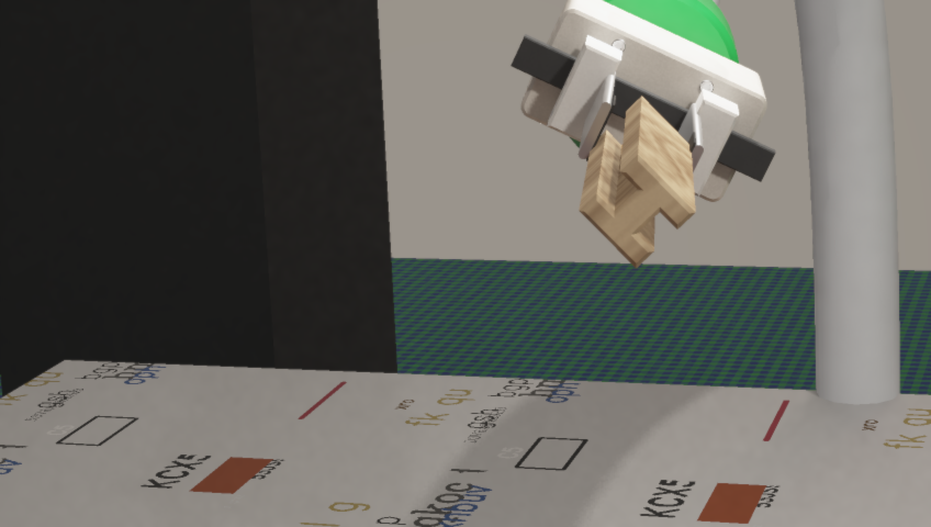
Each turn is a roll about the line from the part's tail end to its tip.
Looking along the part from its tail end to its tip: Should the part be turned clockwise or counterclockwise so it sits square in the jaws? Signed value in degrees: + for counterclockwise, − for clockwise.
-21
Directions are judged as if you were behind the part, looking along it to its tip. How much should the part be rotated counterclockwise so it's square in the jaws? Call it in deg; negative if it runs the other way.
-21
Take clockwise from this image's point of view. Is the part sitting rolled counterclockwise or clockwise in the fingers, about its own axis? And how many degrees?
clockwise, 21°
